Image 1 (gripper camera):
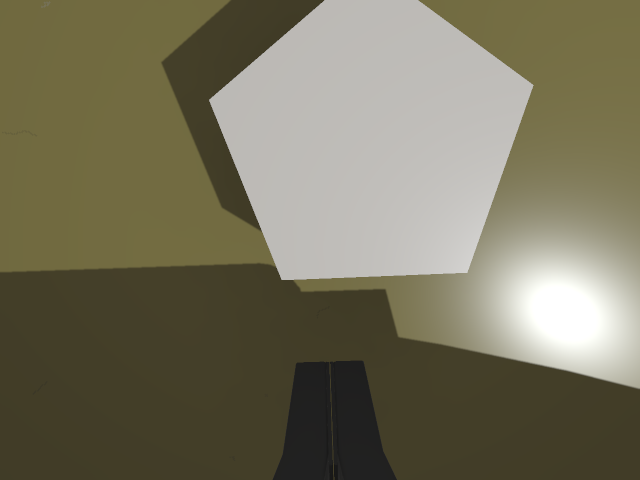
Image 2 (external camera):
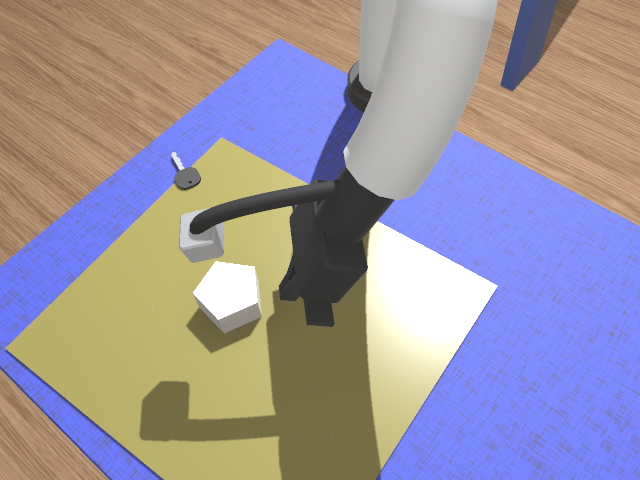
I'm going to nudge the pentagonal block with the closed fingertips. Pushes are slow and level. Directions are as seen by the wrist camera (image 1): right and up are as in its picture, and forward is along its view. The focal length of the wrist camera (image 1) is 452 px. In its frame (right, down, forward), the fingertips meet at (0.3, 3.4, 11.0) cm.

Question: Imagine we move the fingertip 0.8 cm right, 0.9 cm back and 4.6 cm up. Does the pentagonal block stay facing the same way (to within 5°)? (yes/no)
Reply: yes

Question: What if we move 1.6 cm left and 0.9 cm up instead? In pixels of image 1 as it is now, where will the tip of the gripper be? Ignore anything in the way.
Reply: (266, 346)
